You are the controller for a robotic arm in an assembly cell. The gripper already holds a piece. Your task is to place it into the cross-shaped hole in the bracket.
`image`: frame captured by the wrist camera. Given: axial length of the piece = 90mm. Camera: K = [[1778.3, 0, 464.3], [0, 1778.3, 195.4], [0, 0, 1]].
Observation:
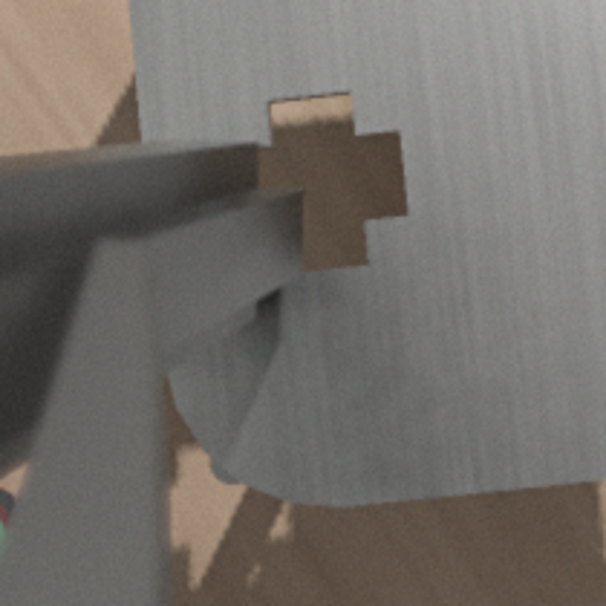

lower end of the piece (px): (215, 228)
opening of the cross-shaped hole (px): (317, 182)
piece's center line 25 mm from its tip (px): (148, 251)
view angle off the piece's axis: 13.2 degrees
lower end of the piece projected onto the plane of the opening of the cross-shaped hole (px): (230, 231)
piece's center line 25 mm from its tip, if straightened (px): (152, 217)

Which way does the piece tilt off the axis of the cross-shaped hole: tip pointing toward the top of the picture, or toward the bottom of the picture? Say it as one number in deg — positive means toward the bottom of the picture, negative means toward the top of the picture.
-6.4

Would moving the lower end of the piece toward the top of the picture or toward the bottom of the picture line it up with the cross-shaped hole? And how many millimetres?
4.8 mm up

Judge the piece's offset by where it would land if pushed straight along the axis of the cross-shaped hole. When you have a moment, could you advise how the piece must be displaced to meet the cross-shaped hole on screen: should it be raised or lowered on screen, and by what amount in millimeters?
Raised, 4.8 mm

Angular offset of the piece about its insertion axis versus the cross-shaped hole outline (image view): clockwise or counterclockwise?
clockwise

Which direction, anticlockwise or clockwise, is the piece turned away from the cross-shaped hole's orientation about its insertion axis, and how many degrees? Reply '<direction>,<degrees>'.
clockwise,8.1
